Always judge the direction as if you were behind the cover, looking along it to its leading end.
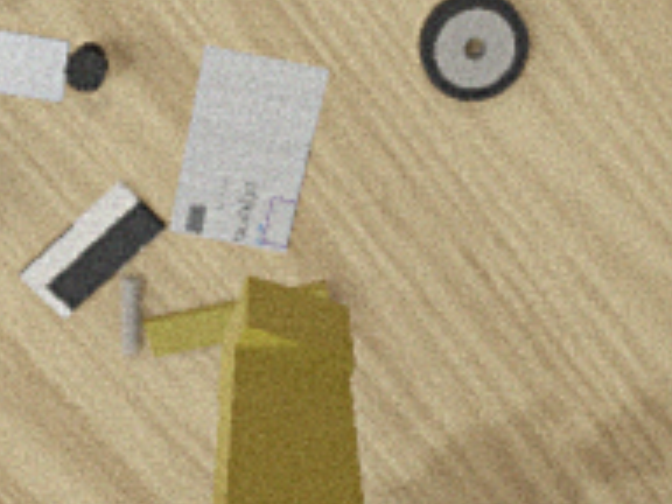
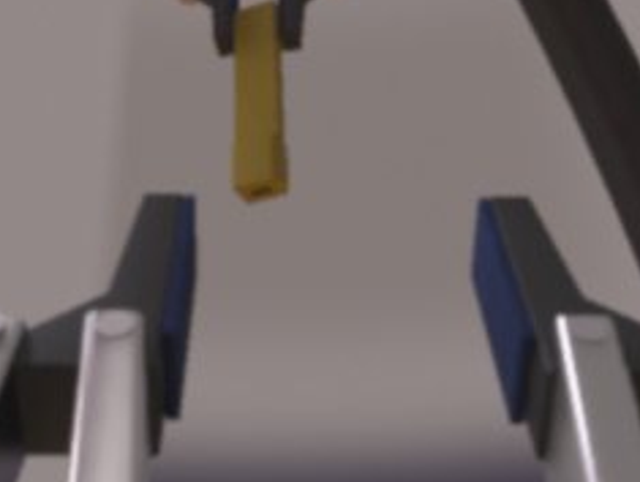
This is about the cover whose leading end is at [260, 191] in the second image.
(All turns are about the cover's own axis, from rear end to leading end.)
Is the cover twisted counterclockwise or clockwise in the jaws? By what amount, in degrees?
Clockwise, 18 degrees
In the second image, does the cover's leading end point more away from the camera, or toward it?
Toward
